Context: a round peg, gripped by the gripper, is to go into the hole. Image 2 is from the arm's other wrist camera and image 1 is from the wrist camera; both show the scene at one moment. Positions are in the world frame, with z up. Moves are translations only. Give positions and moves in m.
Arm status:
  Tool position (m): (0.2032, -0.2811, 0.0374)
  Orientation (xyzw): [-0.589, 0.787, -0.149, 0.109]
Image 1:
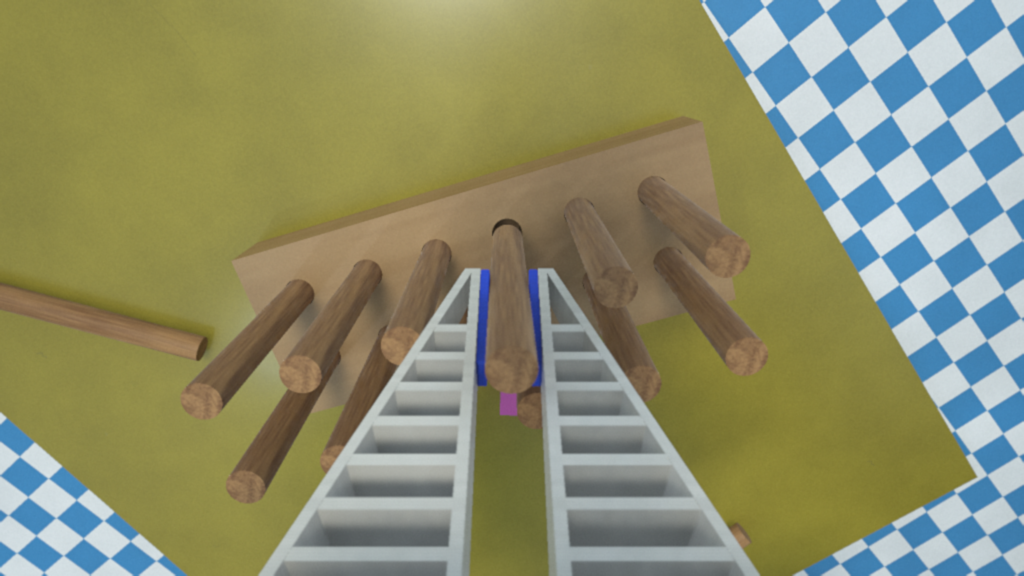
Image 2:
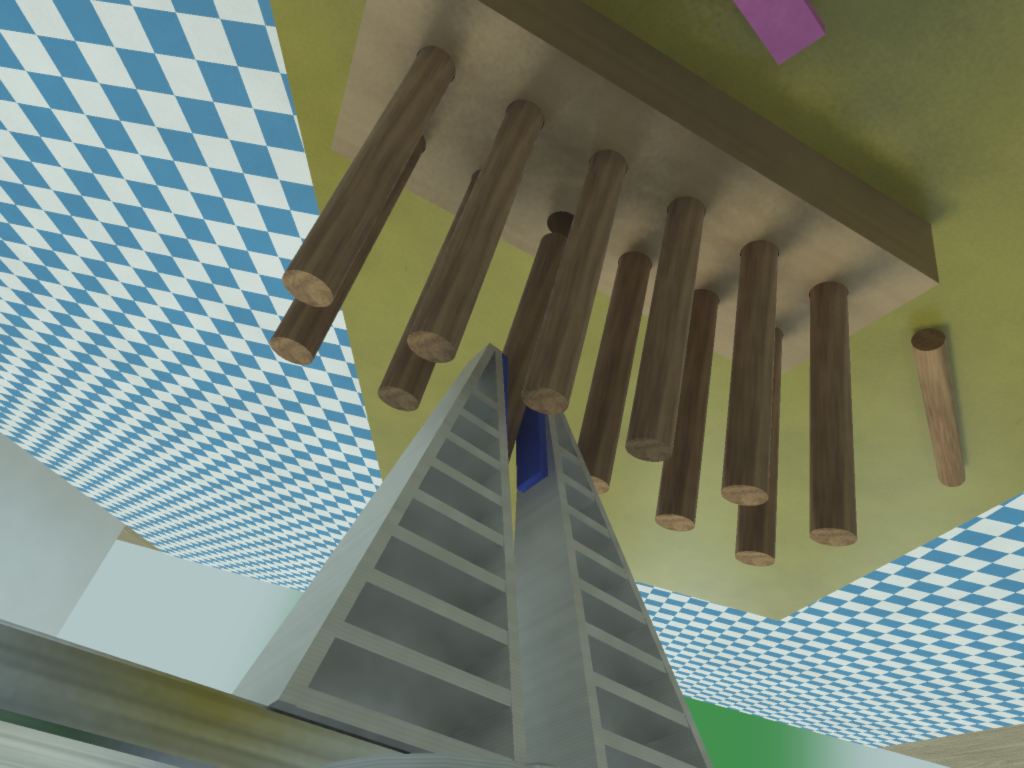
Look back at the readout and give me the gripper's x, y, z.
(0.2032, -0.2811, 0.0374)
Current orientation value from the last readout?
[-0.589, 0.787, -0.149, 0.109]
